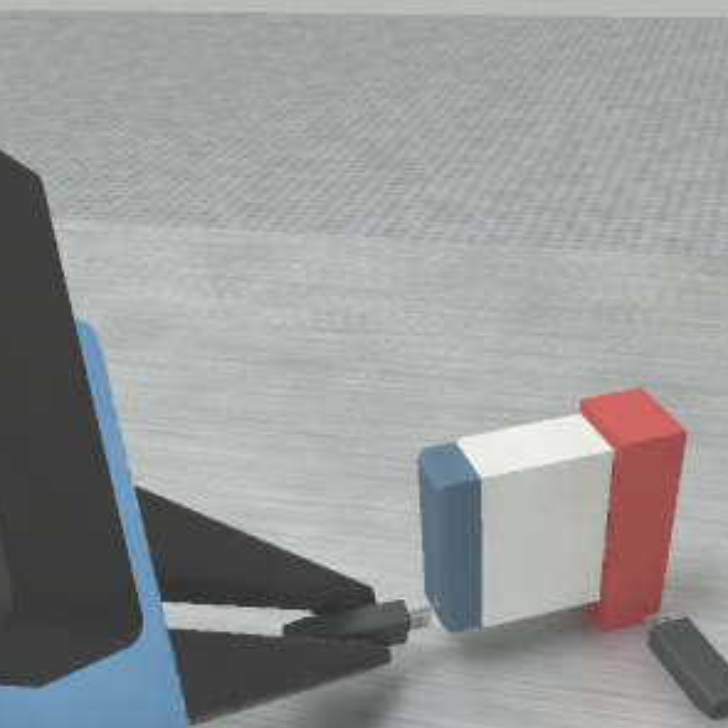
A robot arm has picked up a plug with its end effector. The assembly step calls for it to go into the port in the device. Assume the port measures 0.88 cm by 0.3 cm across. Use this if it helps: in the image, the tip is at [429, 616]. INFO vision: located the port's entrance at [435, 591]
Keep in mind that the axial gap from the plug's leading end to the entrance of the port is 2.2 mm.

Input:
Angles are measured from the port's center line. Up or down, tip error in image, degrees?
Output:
Down 2°
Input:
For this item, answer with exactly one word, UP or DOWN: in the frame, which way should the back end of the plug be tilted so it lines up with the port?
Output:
DOWN
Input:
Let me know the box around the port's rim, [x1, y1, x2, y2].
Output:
[433, 577, 437, 605]
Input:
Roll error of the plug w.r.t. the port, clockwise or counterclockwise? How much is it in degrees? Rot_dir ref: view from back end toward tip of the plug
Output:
Hard to tell from this view: probably between 37 degrees clockwise and 0 degrees. A closer look or another angle would help.
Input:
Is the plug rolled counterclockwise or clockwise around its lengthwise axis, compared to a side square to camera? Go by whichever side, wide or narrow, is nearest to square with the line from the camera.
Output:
Counterclockwise
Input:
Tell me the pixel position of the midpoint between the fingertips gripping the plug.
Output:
[373, 628]
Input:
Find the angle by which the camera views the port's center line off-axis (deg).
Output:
77 degrees
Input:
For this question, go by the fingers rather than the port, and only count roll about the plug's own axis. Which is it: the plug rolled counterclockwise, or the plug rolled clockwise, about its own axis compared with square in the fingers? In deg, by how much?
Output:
Can't tell exactly from this view: somewhere between 1 degree counterclockwise and 38 degrees counterclockwise. A closer look or another angle would help.
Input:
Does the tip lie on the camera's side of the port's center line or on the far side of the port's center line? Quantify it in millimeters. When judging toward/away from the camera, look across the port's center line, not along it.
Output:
Hard to tell from this view: probably between 2.0 mm to the camera's side and 11.0 mm to the far side. I'd look again from closer, or from another side.
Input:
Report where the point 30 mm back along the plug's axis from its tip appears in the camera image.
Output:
[320, 637]
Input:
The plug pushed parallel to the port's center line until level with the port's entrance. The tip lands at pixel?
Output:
[437, 614]
